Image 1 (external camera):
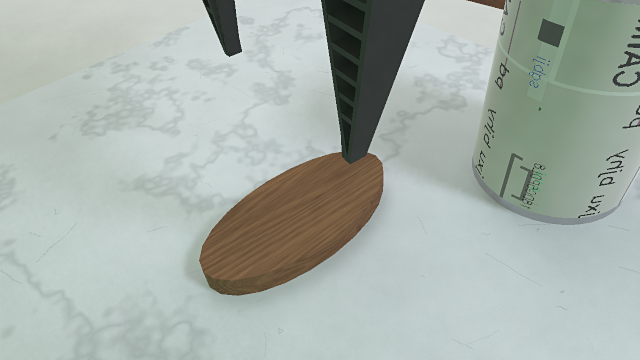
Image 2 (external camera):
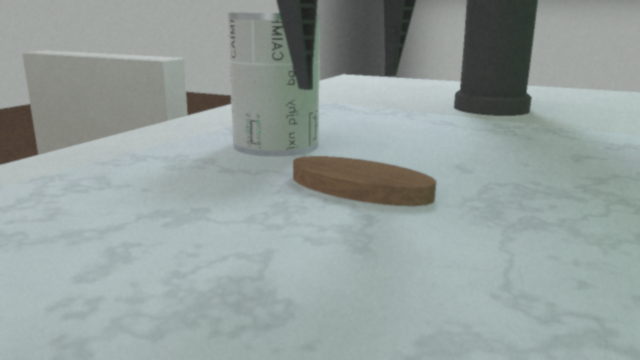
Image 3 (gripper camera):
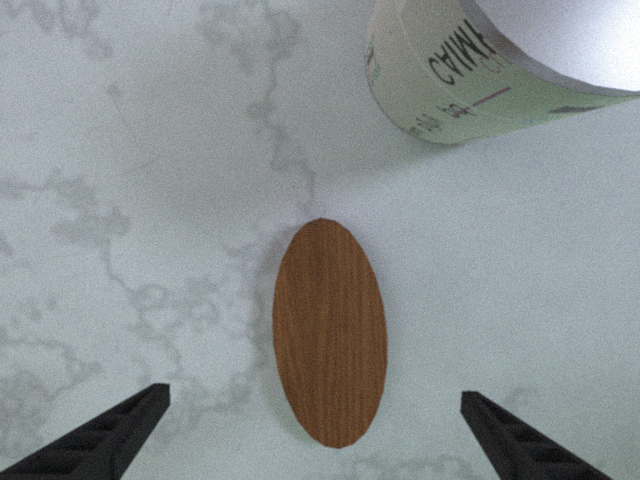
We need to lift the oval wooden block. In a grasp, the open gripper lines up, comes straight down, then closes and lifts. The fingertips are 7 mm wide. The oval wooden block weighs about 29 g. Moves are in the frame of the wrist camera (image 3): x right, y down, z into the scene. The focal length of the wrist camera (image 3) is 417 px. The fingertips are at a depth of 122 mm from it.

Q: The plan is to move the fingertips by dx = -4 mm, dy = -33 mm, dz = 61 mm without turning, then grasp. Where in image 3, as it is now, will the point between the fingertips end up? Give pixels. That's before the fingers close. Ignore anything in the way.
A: [307, 270]

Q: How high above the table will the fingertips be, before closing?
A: 5 mm

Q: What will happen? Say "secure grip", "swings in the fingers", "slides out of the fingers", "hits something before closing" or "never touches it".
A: secure grip

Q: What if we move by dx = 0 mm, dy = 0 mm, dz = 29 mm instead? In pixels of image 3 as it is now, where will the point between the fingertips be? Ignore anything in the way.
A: [316, 367]

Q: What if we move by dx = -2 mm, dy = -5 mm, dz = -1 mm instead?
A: [308, 382]
